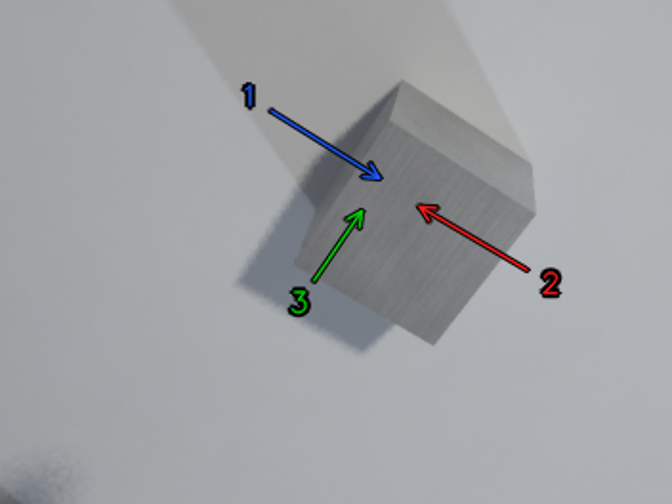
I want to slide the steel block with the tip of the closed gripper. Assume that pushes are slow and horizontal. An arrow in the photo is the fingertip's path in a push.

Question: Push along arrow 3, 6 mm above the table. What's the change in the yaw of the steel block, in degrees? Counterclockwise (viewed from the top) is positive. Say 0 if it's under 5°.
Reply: -11
